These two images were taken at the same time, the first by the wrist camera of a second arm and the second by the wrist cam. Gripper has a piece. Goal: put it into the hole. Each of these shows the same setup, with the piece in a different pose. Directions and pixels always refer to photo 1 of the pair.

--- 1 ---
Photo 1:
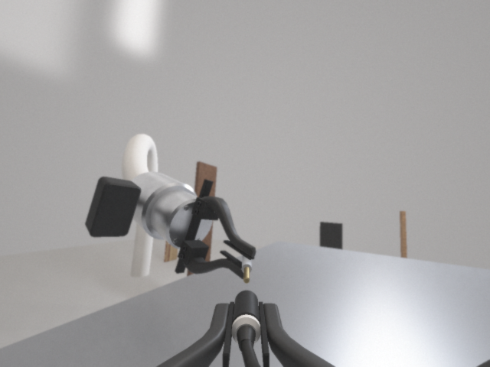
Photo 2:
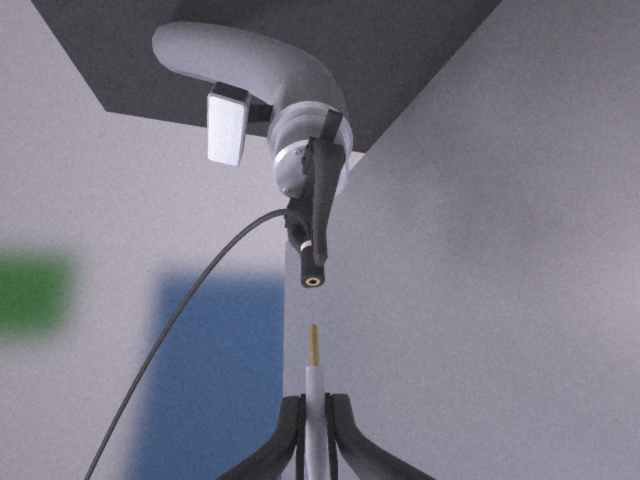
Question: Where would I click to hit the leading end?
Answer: (246, 280)
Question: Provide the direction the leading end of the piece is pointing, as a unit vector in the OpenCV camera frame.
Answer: [0.00, 0.00, -1.00]

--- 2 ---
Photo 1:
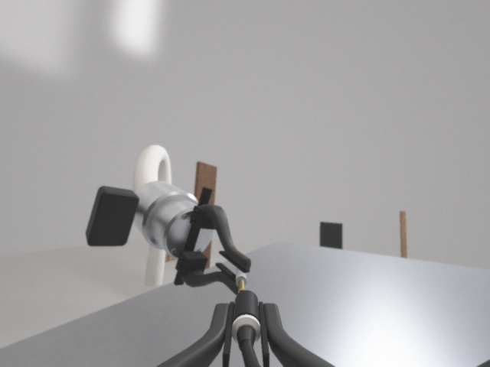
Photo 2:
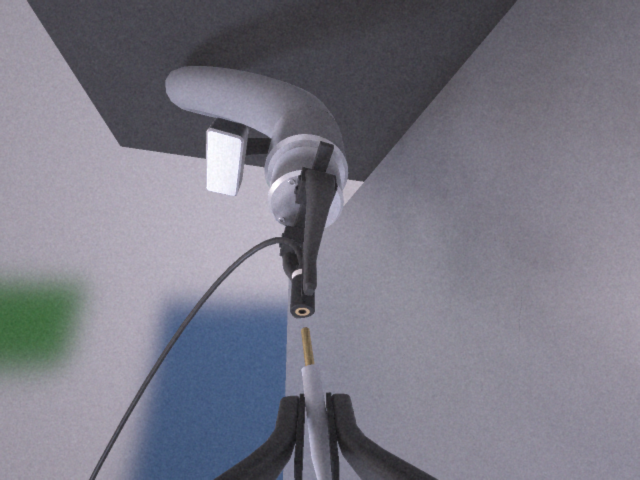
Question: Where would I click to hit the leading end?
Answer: (241, 292)
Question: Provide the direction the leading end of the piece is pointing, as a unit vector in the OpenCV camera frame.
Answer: [0.04, -0.13, -0.99]

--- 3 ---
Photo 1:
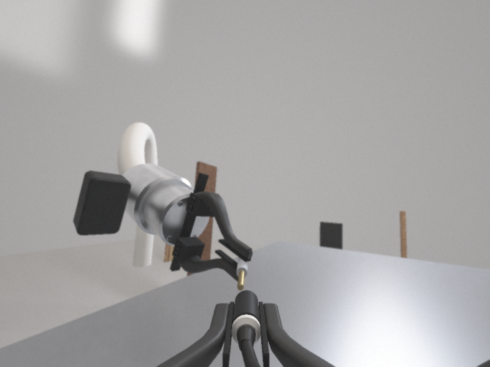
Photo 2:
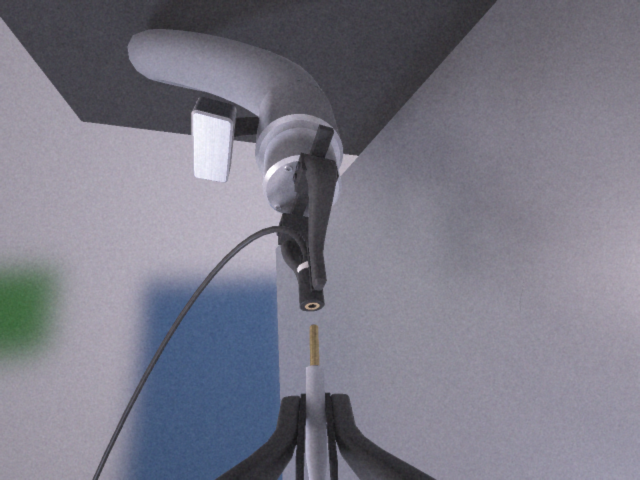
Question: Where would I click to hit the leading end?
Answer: (240, 287)
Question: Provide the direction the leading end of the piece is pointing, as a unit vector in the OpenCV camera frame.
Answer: [-0.02, 0.06, -1.00]
